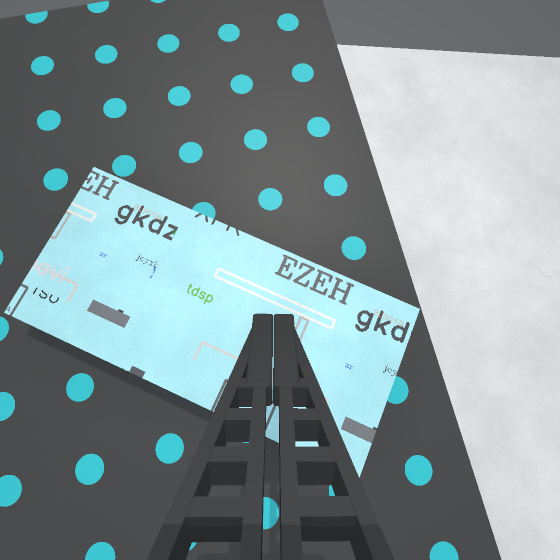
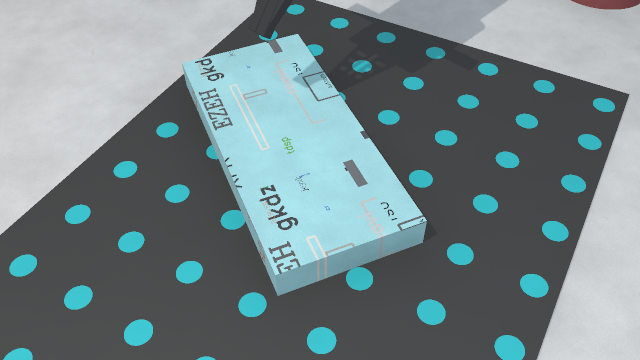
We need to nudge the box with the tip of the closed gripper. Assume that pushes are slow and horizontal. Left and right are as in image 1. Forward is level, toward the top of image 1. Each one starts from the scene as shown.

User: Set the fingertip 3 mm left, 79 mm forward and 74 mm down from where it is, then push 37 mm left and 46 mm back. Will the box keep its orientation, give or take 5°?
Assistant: No

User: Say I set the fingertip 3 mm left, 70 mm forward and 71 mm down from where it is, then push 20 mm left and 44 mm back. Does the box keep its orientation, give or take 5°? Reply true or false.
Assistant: true

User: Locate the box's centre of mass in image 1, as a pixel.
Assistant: [218, 312]

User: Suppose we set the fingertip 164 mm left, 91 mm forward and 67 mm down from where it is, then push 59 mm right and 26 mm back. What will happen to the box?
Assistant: It slides along with almost no turn.

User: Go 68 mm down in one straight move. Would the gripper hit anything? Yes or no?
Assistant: Yes

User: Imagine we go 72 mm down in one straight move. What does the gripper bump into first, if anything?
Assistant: The box

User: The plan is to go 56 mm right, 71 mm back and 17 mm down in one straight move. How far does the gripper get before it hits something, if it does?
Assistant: All the way

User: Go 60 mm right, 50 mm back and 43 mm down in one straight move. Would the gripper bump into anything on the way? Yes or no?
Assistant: No

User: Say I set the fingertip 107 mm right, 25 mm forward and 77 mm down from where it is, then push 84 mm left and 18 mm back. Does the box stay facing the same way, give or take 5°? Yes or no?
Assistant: No

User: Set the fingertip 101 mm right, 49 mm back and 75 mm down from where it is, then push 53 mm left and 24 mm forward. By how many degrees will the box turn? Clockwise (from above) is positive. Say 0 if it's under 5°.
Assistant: 0

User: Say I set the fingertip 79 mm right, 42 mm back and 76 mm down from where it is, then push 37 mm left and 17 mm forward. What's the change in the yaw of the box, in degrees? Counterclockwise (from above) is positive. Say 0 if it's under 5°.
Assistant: 0

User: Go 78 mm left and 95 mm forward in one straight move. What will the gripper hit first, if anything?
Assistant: Nothing
